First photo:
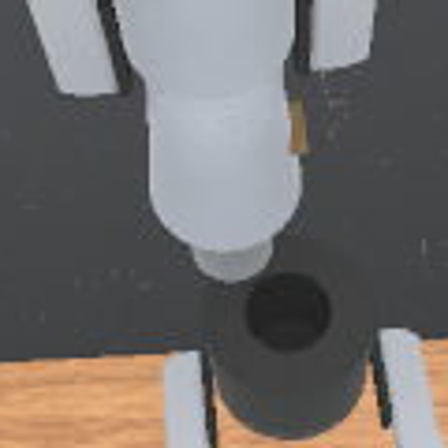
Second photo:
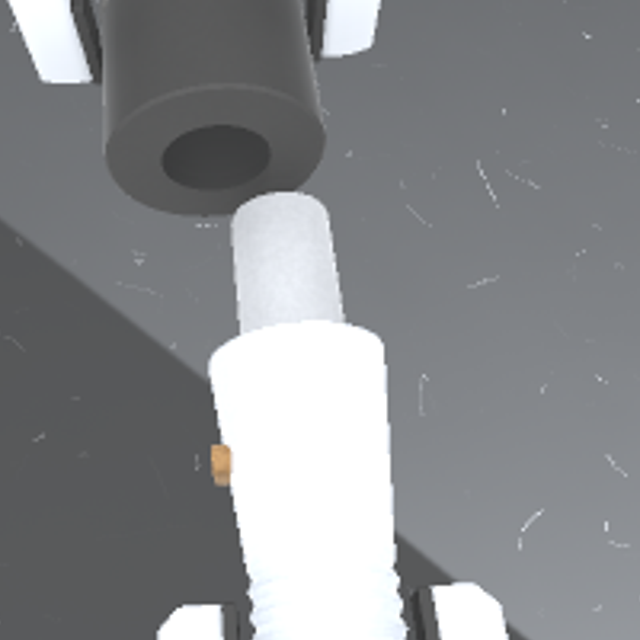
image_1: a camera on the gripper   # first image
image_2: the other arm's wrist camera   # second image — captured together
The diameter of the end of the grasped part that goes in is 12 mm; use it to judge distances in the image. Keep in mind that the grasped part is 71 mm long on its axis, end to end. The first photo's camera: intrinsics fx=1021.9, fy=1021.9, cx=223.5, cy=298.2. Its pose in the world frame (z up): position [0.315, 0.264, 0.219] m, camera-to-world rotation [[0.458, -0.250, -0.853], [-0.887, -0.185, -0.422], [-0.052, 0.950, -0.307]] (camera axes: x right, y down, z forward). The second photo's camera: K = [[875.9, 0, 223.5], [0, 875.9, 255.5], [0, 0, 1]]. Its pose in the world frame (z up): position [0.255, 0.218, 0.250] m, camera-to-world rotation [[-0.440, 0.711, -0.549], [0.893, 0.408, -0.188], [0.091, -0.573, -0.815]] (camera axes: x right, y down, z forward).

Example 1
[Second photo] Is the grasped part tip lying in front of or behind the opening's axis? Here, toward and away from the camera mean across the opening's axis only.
behind
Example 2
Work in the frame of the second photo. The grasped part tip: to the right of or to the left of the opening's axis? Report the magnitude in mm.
right, 6.5 mm
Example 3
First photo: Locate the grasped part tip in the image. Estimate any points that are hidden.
[232, 245]
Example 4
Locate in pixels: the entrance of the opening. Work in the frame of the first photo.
[287, 311]
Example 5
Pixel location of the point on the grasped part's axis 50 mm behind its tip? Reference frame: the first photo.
[209, 33]
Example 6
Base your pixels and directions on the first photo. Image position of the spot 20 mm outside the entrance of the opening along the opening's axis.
[285, 250]
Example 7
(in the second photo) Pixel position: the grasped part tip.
[279, 218]
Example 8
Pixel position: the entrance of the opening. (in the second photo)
[216, 159]
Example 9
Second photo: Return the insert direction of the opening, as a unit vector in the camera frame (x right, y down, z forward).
[-0.09, -0.87, 0.49]
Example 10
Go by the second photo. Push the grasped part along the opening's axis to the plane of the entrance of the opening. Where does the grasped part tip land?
[276, 202]
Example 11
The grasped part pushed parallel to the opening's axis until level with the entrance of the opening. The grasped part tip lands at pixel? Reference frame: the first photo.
[233, 252]
